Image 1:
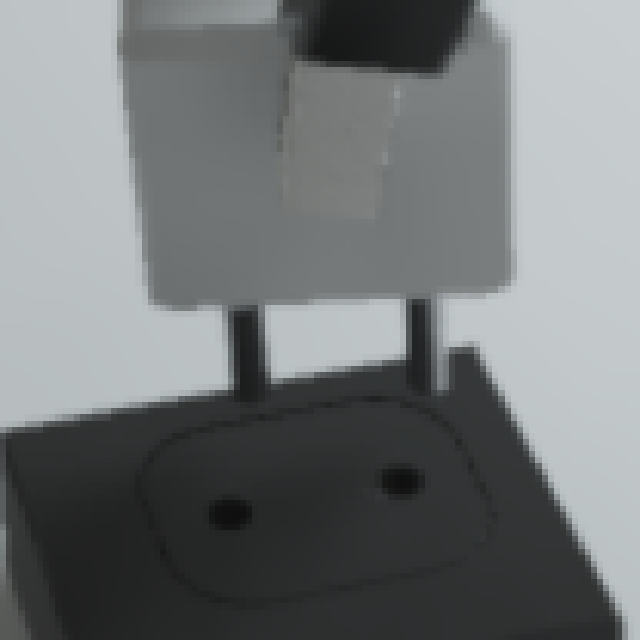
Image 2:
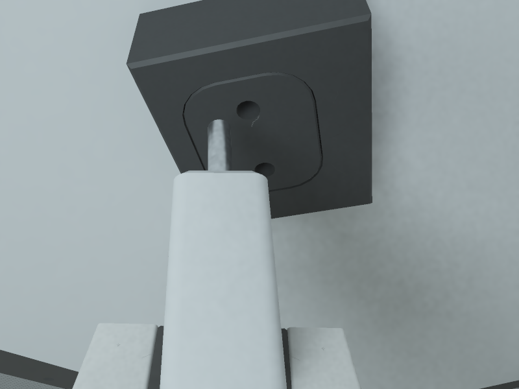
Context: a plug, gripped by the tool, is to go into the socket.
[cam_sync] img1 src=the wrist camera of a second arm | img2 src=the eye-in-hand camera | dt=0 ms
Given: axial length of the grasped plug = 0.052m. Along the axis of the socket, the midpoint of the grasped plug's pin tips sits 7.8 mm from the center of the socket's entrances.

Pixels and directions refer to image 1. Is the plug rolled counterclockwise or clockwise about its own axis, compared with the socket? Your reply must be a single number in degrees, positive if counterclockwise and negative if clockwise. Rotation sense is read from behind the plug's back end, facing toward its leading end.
-16

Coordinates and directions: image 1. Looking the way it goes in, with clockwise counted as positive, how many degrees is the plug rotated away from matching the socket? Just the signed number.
+16

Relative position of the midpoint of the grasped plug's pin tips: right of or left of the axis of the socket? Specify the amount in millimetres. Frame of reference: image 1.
2.2 mm right

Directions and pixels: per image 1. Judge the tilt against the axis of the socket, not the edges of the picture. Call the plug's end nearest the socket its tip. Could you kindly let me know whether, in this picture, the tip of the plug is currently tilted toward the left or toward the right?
The tip is tilted toward the right.

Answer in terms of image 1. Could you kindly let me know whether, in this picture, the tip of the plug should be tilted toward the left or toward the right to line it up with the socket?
The tip should be tilted toward the left.

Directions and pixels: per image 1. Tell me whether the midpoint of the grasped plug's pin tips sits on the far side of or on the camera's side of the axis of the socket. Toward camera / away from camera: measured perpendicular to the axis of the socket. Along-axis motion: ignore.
Far side

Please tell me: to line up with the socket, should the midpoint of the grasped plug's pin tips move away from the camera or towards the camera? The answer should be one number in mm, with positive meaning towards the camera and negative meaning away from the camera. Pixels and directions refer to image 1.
8.7

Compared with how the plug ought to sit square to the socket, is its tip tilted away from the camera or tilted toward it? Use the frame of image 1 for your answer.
Away from the camera
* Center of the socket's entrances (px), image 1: (315, 497)
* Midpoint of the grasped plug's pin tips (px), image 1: (339, 390)
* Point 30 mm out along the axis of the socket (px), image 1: (321, 279)
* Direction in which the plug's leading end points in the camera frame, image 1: [0.04, 0.76, 0.65]
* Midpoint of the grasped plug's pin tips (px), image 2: (218, 157)
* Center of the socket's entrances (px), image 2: (257, 142)
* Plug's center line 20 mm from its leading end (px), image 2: (219, 240)
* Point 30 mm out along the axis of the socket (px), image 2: (263, 253)
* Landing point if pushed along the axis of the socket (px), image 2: (219, 132)
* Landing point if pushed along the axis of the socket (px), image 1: (337, 443)
